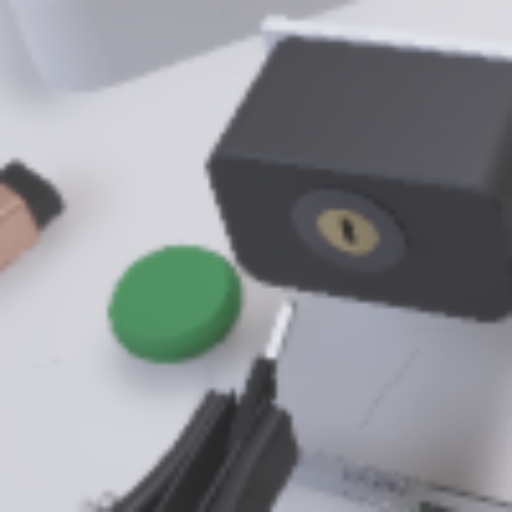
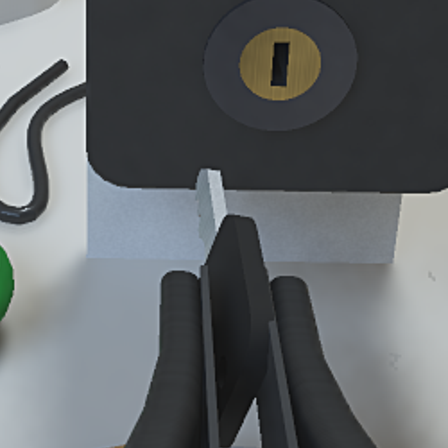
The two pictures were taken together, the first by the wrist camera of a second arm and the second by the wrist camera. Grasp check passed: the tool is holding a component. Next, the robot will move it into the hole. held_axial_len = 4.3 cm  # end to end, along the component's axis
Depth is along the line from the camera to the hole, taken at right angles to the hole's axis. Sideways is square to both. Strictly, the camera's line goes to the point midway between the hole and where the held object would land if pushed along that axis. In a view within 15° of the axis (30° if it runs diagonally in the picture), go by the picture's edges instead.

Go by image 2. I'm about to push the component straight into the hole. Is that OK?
Not yet. Tilt the component's back end 8.6° towards the camera, pivoting on its tip. Turn it 12.9° counterclockwise, as seen from its back end. Move the component 16.3 mm right and 12.3 mm towards the camera. Then slide it straight in.

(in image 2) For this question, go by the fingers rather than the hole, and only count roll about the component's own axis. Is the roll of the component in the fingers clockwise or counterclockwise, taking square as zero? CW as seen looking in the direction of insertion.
Clockwise
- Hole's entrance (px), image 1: (348, 231)
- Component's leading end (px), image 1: (292, 302)
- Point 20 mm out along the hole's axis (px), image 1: (316, 300)
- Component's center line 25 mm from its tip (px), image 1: (259, 399)
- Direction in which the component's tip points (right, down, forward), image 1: [0.19, -0.83, 0.53]
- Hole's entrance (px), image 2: (280, 64)
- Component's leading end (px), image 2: (205, 175)
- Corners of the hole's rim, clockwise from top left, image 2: (273, 42), (289, 42), (286, 86), (270, 86)
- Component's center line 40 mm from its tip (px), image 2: (235, 384)
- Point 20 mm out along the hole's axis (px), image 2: (299, 125)
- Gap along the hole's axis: 10.1 mm
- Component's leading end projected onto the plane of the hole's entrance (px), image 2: (200, 143)
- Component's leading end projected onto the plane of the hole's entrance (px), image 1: (307, 269)

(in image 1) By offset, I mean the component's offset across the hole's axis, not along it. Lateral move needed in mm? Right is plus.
4.8 mm

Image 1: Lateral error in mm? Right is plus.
-4.8 mm

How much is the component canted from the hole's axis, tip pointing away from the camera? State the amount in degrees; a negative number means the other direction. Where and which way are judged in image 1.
-6.8

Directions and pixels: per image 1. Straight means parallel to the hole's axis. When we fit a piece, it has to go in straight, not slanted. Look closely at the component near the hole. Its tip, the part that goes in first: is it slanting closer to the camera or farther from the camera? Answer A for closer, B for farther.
A
